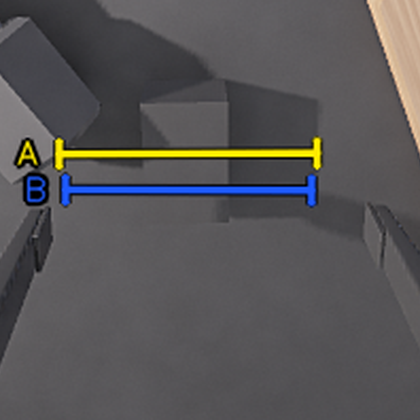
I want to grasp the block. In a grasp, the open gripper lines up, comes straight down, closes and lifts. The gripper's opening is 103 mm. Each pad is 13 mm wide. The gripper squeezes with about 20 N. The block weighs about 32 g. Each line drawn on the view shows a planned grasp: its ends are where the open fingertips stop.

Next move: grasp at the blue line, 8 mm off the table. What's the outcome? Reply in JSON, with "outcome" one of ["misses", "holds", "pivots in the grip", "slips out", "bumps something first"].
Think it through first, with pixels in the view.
Open fingertips: (65, 189) and (311, 190)
Way in: clear.
The fingers overlap it by 13 mm from their tips.
Width at the pads: 32 mm
Once gripped, the pads press on it head-on.
Weight: about 32 g
Center of mass: (186, 150), 22 mm horizontally from the middle of where it's gripped
The pads can hold that.
Answer: {"outcome": "holds"}
